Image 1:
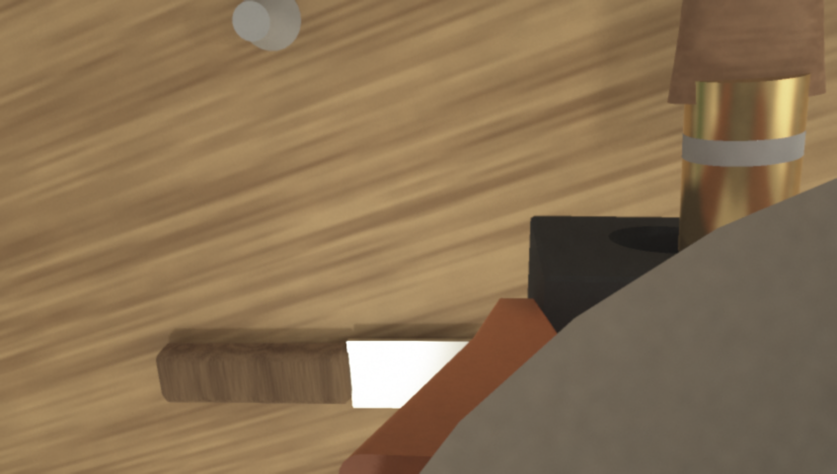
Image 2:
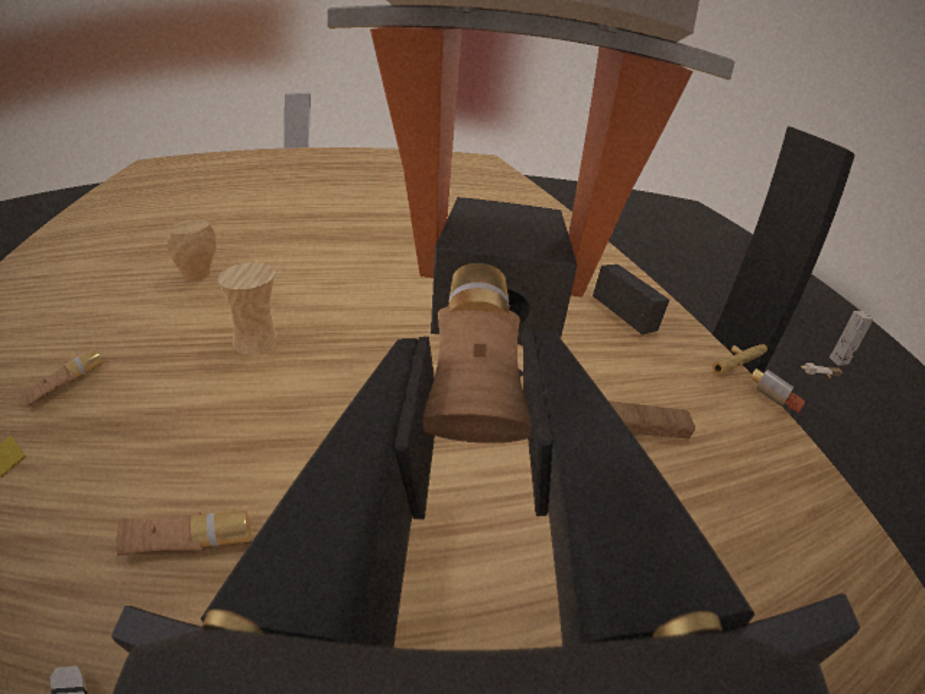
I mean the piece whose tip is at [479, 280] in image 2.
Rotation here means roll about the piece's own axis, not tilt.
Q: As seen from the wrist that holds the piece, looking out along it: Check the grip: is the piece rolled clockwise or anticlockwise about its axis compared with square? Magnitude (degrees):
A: 8° clockwise
